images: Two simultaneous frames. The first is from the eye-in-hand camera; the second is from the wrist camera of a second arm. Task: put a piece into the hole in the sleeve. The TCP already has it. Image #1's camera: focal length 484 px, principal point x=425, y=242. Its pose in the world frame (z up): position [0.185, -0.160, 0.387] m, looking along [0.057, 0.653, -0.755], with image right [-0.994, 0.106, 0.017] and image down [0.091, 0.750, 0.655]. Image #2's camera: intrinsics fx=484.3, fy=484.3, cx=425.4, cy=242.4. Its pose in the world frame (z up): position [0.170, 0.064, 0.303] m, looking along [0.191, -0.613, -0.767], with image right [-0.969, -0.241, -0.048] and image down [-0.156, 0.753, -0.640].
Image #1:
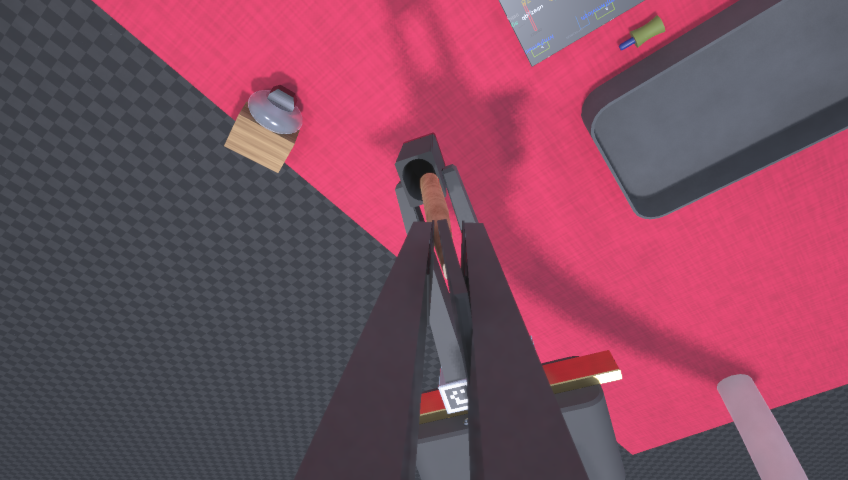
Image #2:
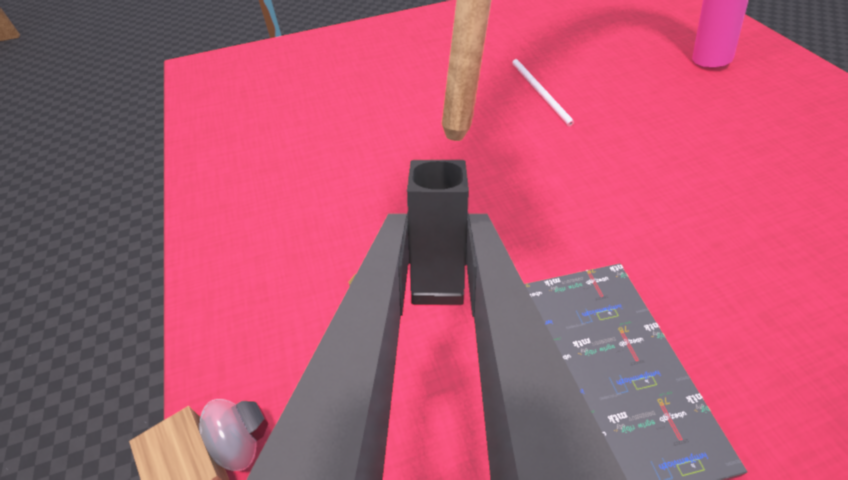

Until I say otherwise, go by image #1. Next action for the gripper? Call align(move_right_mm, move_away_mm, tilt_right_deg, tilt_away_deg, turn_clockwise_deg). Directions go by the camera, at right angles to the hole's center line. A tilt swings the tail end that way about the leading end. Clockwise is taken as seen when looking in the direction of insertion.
align(-4.3, 2.2, -6, 2, -9)
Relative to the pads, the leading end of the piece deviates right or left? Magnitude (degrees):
left, 6°
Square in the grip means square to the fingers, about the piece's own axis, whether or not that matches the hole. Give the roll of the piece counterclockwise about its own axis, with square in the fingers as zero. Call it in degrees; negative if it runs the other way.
10
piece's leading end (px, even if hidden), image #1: x=429, y=185
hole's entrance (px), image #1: x=420, y=180
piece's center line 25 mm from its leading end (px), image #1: x=434, y=203
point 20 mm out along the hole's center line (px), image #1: x=417, y=194
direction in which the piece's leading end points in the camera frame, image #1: [-0.06, -0.39, 0.92]
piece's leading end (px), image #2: x=455, y=135
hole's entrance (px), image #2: x=437, y=174
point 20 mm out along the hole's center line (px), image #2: x=438, y=108
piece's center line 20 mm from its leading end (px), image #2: x=465, y=62
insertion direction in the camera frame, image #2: [0.01, 0.84, 0.55]
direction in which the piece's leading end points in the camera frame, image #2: [-0.10, 0.83, 0.55]
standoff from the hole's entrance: 12.1 mm
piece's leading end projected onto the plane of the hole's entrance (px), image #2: x=454, y=174
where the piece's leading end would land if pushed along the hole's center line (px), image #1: x=431, y=177
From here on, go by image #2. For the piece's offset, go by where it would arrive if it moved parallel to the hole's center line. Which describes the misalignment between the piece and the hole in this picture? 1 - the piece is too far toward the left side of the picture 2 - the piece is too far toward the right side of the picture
2
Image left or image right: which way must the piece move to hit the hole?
Image left
